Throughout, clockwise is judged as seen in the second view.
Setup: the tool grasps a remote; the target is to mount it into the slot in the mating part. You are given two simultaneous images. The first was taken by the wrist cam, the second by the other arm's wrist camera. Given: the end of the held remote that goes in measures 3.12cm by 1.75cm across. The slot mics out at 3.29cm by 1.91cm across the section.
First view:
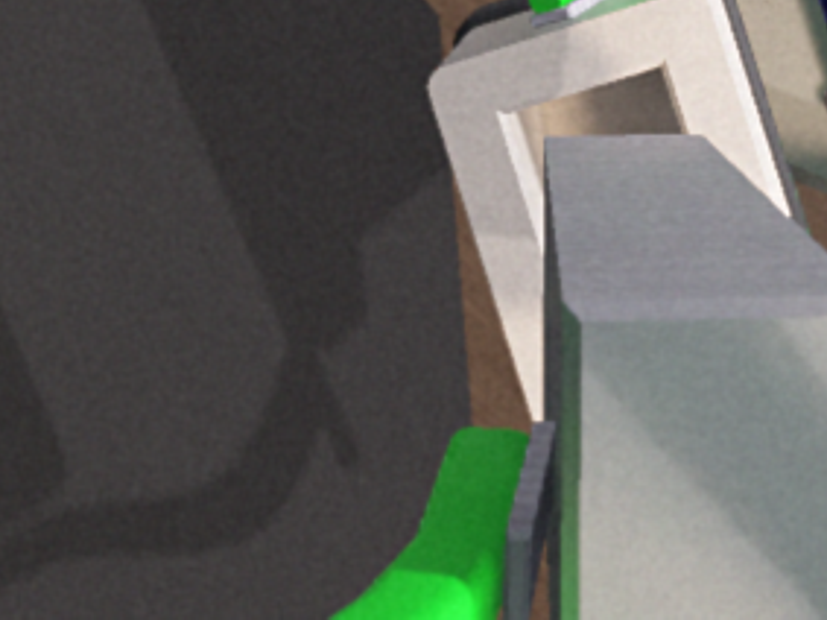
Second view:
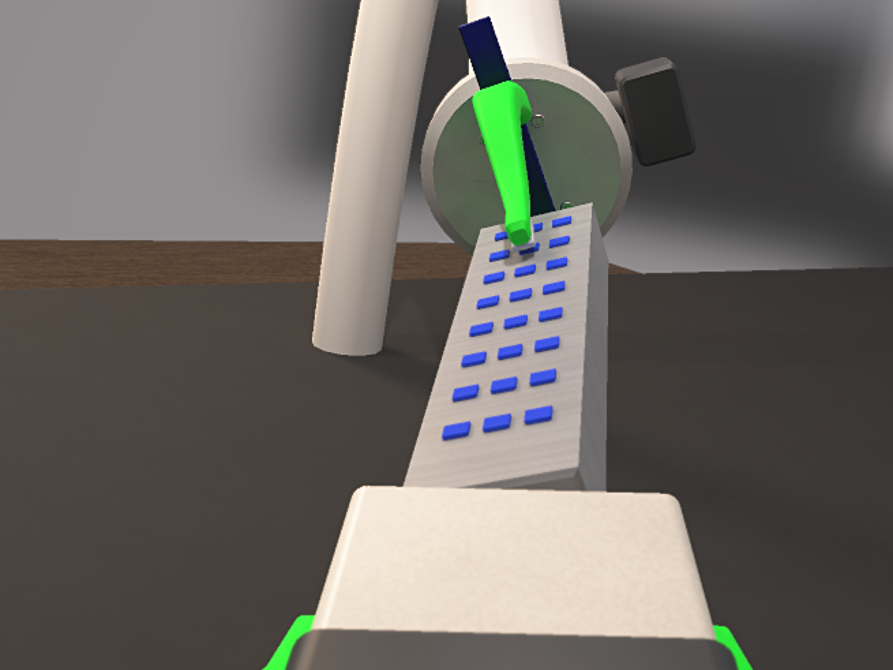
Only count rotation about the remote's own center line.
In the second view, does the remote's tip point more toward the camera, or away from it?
Toward
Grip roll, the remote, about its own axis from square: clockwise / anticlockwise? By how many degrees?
3° clockwise
